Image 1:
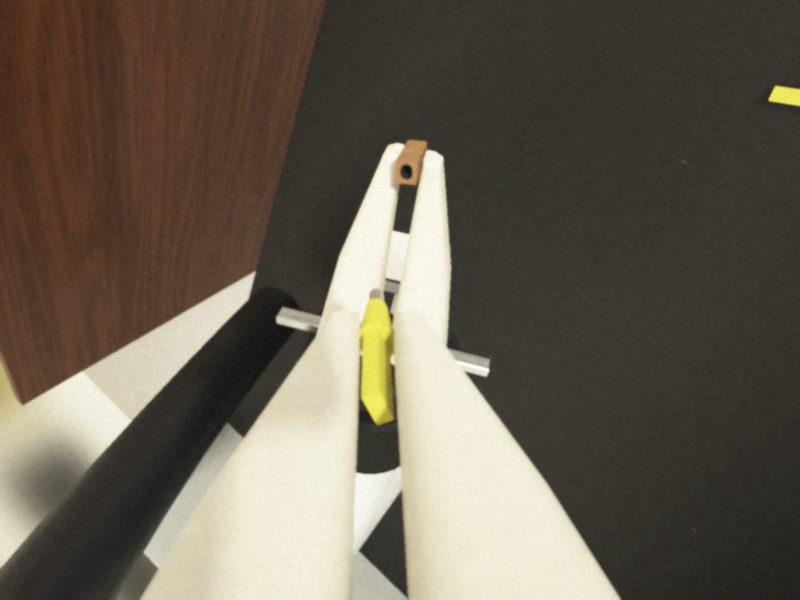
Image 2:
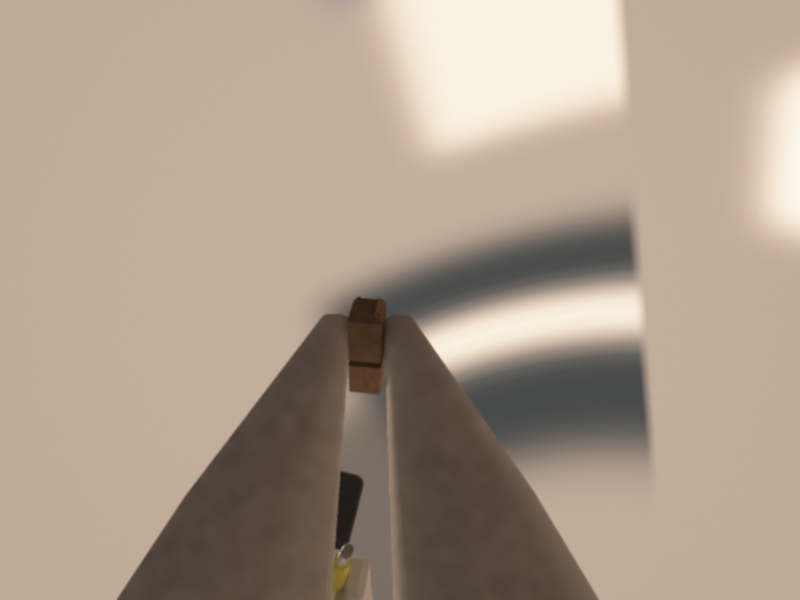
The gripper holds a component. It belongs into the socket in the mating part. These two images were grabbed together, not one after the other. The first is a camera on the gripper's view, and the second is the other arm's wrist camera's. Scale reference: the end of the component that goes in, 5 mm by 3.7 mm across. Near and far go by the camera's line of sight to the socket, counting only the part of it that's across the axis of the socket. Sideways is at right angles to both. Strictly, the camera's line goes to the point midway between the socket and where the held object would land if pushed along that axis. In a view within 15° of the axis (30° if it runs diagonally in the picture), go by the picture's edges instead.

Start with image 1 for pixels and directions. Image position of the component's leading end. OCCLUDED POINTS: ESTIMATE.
(376, 295)
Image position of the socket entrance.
(406, 172)
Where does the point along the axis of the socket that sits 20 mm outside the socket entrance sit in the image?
(395, 193)
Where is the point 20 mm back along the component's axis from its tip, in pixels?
(377, 334)
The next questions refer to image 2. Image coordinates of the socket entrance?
(367, 380)
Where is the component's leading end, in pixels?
(347, 551)
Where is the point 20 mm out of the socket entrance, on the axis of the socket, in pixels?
(366, 431)
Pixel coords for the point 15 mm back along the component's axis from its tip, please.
(338, 567)
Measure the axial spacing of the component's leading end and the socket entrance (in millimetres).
64.7 mm
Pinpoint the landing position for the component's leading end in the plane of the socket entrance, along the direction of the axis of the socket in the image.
(342, 408)
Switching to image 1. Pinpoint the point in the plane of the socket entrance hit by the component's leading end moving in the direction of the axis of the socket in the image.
(417, 199)
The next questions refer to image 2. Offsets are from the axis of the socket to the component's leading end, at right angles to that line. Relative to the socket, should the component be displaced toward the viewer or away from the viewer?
Away from the viewer
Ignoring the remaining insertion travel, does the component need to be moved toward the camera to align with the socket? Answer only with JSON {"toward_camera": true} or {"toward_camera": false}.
{"toward_camera": false}
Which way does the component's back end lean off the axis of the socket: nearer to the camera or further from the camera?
further
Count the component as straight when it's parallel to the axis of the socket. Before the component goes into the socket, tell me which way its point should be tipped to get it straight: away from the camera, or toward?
Away
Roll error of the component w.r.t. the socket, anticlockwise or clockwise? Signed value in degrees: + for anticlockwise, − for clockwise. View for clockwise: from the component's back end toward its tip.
+23
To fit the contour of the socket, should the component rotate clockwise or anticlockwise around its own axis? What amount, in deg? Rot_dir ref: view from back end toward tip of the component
clockwise, 23°
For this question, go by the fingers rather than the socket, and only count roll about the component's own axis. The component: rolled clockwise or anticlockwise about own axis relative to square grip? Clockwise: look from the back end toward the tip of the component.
anticlockwise
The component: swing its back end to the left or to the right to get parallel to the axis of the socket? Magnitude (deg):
right, 13°
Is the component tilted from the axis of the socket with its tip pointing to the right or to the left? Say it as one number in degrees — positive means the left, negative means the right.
-13
